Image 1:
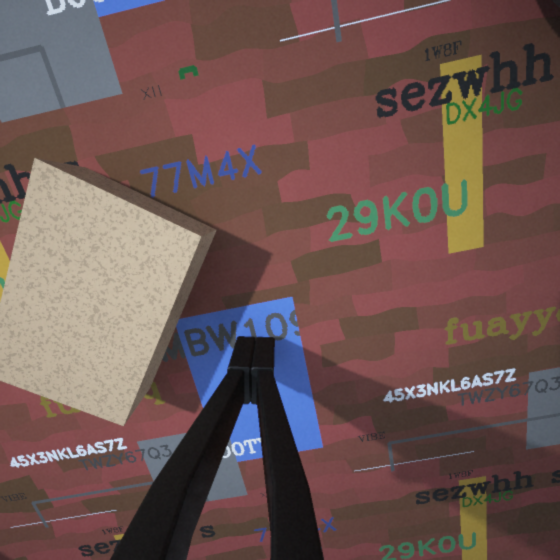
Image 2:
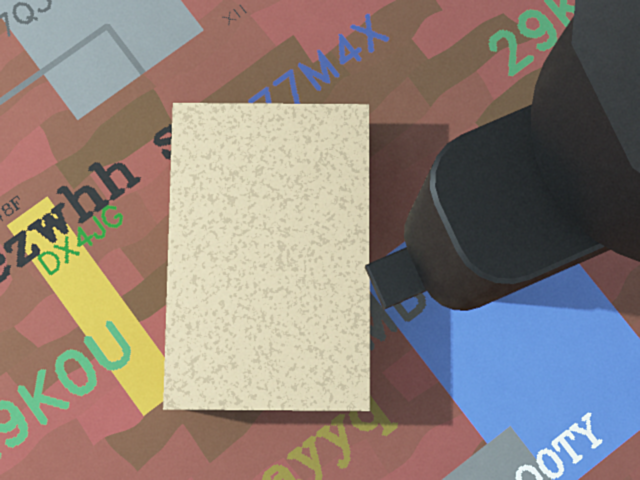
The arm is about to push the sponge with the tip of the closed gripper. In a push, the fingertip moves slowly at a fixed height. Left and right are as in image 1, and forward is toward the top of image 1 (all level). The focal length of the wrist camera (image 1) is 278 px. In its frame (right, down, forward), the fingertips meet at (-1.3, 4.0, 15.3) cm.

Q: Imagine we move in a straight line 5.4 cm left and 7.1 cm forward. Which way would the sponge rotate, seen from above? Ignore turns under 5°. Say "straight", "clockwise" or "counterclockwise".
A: counterclockwise
